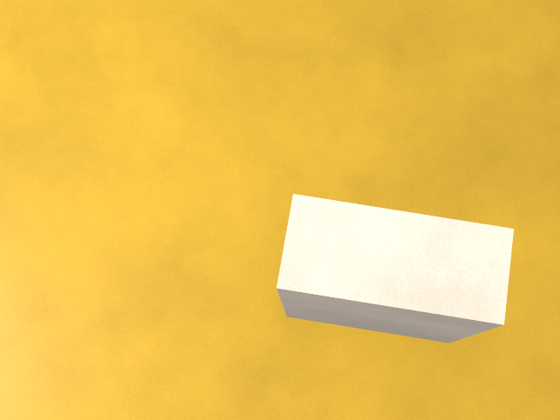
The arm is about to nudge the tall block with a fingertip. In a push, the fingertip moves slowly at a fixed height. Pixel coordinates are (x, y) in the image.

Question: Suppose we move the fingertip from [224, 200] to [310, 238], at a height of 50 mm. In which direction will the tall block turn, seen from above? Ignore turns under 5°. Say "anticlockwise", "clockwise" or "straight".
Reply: straight
